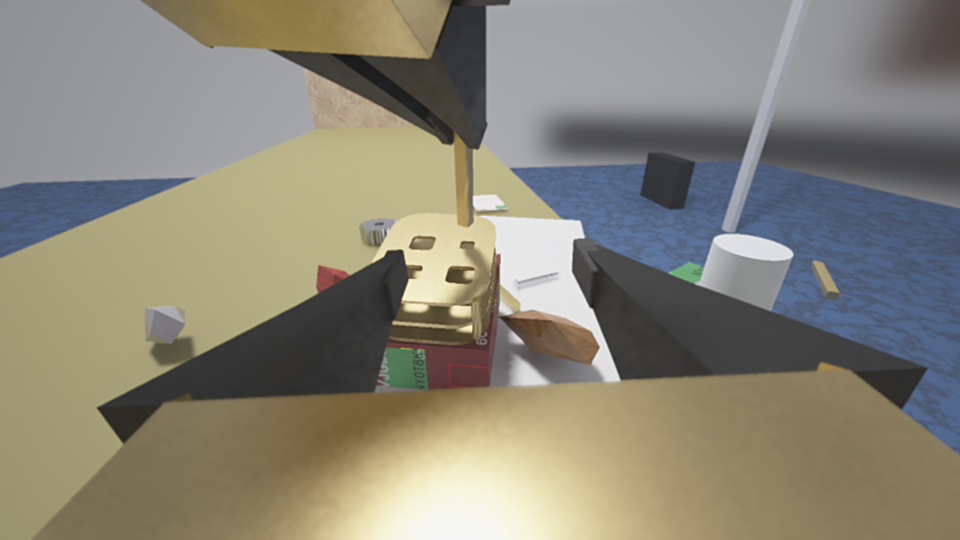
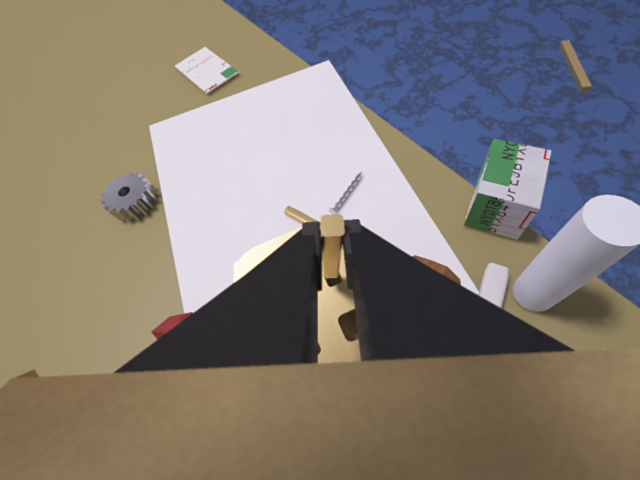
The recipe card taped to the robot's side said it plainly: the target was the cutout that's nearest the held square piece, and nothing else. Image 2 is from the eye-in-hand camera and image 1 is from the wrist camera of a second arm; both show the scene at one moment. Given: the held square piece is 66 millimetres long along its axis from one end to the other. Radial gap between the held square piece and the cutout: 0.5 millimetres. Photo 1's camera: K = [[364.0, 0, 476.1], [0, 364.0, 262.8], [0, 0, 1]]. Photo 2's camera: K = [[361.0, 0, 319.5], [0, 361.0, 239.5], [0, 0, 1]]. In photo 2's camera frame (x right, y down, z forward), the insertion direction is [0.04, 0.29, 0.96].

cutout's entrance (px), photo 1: (467, 245)
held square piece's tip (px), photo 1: (465, 223)
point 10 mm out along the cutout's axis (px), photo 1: (466, 230)
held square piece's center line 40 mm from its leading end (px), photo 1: (463, 153)
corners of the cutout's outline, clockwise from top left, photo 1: (461, 240), (475, 241), (473, 249), (458, 249)
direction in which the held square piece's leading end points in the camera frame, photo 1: [0.00, 0.79, 0.62]
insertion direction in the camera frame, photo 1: [0.03, 0.78, 0.62]
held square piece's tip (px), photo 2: (330, 270)
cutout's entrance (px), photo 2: (333, 277)
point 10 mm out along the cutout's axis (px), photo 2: (332, 274)
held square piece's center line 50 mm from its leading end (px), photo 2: (331, 239)
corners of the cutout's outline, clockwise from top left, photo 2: (322, 273), (337, 267), (343, 281), (329, 288)
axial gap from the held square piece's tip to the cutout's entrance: 14 mm
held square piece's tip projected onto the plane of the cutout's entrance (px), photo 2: (331, 276)
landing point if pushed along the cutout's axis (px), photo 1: (466, 243)
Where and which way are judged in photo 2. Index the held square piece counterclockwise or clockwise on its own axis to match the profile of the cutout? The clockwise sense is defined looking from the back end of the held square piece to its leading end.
counterclockwise
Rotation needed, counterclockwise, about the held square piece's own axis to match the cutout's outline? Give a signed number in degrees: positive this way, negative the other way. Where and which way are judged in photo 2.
21
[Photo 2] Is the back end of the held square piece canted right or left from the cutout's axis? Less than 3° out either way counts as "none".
none
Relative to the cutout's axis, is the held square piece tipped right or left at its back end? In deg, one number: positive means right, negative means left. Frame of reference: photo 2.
1
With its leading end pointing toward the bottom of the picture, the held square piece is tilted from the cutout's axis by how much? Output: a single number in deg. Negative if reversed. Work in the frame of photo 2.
1
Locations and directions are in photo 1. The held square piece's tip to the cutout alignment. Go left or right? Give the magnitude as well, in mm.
0 mm
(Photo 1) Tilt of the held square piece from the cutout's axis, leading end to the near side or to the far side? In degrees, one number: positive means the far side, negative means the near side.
0
